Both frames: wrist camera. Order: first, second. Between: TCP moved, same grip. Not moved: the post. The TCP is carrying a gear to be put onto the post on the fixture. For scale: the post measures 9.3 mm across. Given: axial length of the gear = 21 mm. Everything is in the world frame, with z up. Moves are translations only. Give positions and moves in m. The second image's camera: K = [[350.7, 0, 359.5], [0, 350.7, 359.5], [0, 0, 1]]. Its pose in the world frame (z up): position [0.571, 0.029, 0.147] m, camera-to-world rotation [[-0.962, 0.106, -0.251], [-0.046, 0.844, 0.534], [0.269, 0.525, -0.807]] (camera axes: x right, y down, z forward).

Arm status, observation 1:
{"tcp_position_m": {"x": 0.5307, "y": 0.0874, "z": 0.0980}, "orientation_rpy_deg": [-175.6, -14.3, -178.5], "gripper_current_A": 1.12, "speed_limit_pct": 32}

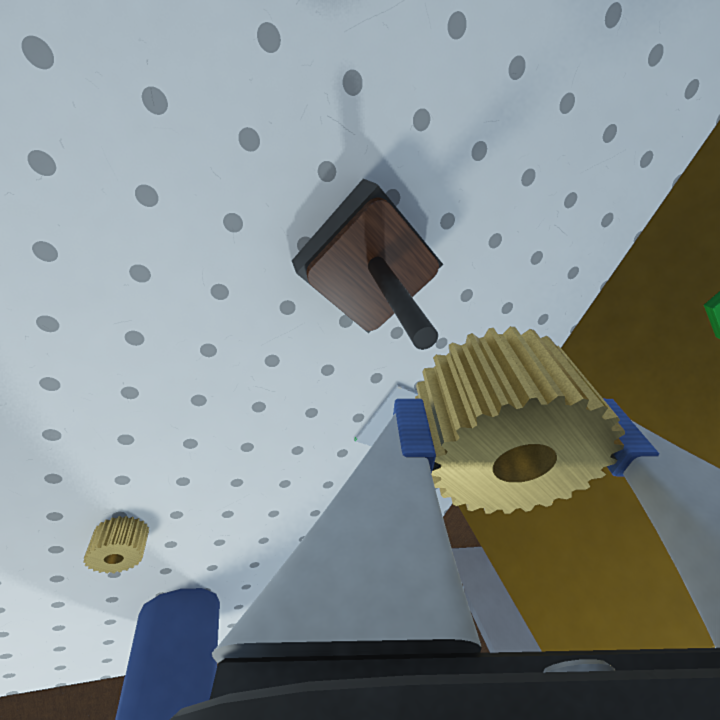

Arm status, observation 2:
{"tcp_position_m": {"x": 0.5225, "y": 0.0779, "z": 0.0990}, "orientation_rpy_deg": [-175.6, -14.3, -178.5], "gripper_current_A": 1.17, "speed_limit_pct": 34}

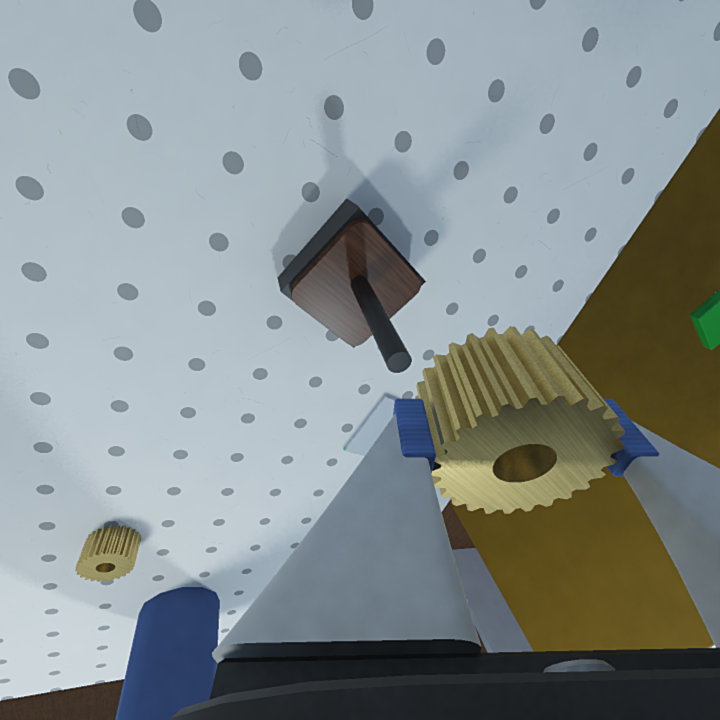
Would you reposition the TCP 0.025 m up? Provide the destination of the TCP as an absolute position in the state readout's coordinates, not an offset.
{"x": 0.5225, "y": 0.0779, "z": 0.1240}
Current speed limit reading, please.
34%
